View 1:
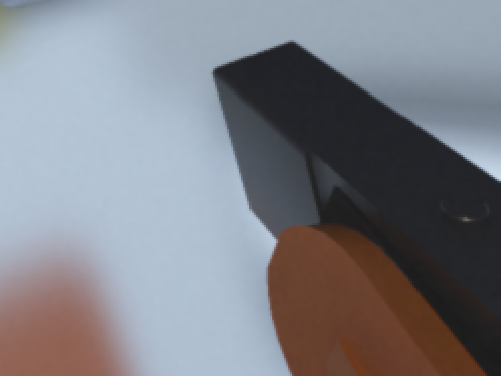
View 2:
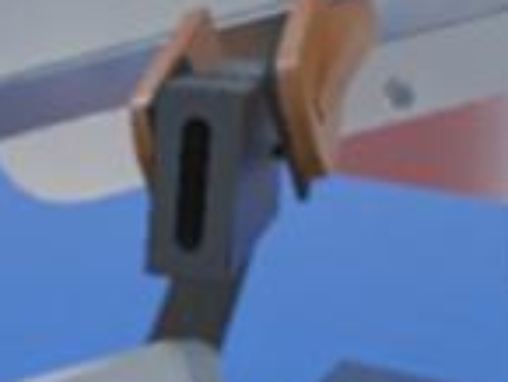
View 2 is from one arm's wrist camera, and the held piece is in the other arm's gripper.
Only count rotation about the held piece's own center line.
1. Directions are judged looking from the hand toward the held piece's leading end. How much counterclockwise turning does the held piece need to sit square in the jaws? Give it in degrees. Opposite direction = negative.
-19

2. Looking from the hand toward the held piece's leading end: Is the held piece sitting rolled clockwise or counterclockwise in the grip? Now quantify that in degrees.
counterclockwise, 19°

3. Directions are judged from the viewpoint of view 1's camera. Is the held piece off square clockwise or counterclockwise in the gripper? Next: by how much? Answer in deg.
counterclockwise, 19°
